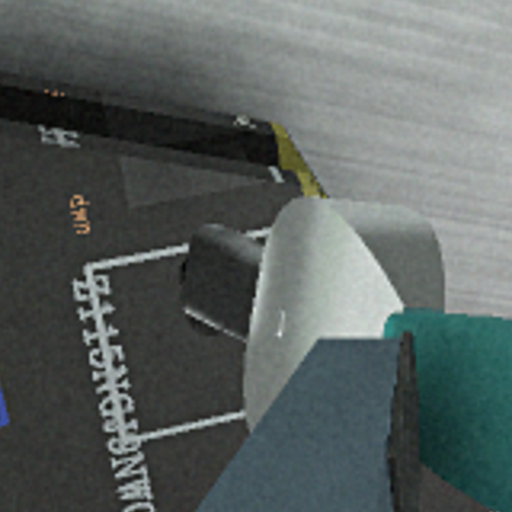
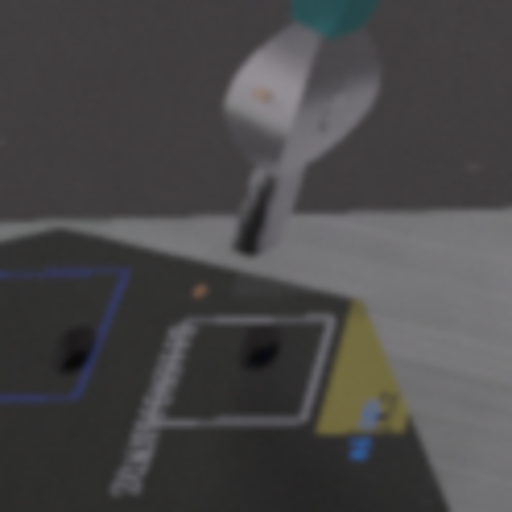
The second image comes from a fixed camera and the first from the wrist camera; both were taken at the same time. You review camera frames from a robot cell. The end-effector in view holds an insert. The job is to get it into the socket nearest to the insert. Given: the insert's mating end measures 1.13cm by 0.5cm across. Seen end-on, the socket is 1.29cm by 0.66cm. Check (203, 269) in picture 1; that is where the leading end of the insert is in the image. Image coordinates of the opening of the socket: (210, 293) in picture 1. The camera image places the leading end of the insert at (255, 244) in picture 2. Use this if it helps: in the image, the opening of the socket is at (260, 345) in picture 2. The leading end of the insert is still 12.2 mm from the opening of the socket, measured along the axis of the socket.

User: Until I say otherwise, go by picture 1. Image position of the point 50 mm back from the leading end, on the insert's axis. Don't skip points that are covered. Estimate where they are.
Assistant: (469, 388)
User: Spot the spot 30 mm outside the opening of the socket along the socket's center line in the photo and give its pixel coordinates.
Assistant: (256, 423)
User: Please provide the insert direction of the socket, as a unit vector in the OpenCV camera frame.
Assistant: [-0.36, -0.47, 0.81]
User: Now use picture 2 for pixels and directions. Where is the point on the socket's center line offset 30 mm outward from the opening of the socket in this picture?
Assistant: (237, 188)
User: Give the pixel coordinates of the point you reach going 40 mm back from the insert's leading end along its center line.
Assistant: (325, 28)
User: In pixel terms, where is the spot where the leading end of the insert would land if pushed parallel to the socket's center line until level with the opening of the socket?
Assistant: (264, 306)
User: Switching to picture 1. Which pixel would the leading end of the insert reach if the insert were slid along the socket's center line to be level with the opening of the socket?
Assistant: (186, 222)
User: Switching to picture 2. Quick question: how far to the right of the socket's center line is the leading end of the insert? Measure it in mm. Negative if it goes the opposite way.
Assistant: 1.6
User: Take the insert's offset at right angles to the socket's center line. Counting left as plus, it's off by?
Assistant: -1.6 mm
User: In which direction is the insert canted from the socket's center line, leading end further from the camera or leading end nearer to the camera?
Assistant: Nearer
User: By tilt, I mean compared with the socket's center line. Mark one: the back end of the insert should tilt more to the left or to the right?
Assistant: left
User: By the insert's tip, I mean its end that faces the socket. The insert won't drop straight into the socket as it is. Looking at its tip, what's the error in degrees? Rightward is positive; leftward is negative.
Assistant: -23.5°
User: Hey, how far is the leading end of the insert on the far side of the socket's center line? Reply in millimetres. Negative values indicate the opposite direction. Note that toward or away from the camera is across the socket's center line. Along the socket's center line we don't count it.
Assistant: 10.6
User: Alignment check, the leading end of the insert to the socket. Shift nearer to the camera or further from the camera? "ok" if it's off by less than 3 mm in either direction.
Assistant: Nearer
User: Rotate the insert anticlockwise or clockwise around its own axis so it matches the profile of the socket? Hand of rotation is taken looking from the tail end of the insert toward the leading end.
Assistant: Anticlockwise
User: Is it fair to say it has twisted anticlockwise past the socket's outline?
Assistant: No
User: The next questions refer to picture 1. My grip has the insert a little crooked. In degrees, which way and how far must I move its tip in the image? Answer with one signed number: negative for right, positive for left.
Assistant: -22.9°
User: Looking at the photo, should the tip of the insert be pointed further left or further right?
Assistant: It should be pointed further right.
